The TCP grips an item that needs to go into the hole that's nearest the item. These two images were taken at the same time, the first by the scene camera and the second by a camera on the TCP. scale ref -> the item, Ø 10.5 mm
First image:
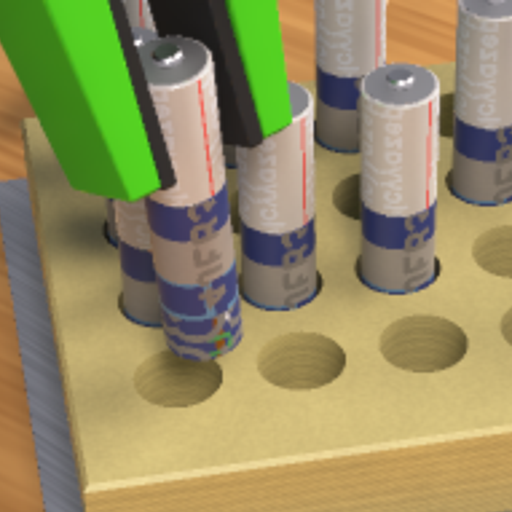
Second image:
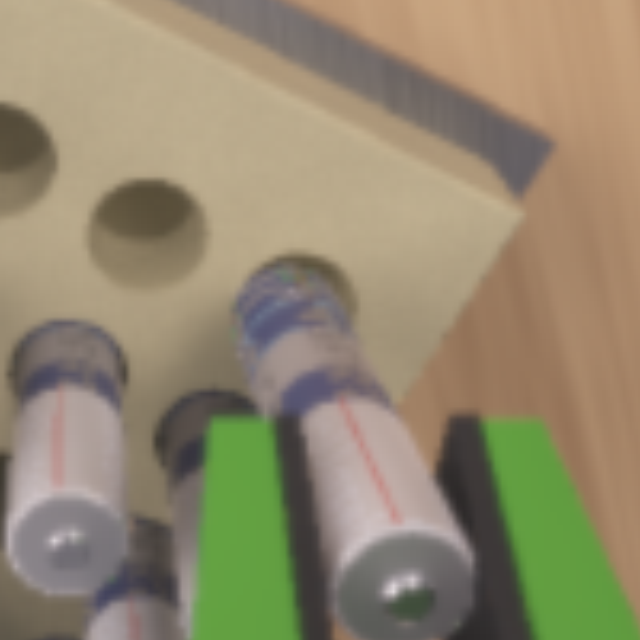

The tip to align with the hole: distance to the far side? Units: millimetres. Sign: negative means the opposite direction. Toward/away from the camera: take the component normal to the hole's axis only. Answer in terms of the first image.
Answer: 1.3

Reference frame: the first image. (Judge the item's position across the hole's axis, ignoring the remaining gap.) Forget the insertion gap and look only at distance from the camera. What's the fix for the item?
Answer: Move it away from the camera.

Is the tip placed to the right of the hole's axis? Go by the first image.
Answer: yes

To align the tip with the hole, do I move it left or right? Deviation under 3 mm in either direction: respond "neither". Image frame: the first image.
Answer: left

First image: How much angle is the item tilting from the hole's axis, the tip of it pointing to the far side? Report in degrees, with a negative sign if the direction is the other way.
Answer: 2
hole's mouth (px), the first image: x=178, y=377
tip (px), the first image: x=204, y=335
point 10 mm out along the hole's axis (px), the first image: x=173, y=320
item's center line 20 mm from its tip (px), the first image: x=188, y=218
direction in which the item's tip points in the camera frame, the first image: [0.10, 0.65, 0.76]
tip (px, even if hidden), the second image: x=283, y=315
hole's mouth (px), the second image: x=296, y=309
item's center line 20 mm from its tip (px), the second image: x=329, y=419
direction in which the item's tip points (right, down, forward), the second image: [-0.06, -0.32, 0.94]
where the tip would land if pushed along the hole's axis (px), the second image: x=272, y=279
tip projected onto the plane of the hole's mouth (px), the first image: x=207, y=382
